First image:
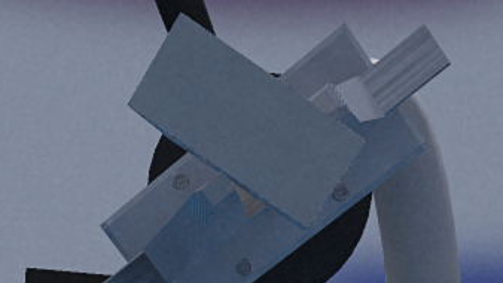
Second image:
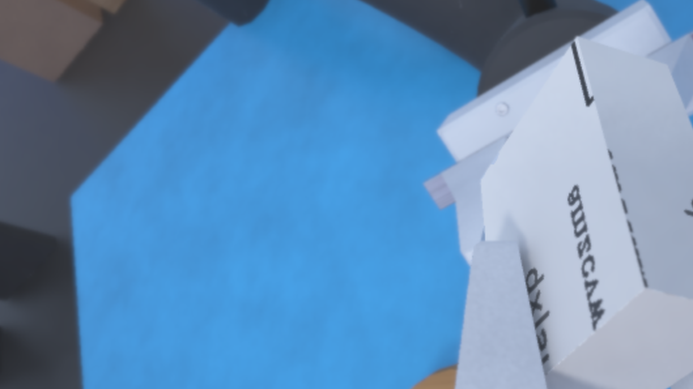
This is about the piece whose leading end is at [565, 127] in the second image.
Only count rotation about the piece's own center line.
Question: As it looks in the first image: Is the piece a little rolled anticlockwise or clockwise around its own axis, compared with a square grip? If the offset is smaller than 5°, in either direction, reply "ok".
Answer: anticlockwise
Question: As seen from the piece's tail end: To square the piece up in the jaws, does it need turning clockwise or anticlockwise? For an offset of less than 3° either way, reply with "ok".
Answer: anticlockwise
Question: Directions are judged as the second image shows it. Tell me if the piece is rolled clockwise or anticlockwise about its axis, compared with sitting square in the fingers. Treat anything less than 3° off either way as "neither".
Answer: clockwise
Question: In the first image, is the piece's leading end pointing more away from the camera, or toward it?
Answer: toward
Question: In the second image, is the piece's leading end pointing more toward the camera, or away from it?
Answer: away
